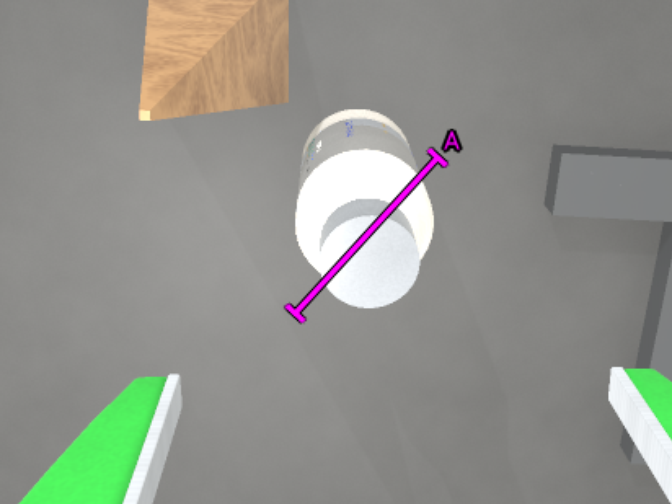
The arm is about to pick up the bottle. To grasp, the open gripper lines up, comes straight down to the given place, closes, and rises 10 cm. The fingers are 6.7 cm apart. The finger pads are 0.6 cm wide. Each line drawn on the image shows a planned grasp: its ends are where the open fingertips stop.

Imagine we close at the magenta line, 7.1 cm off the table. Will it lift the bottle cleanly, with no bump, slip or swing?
Yes
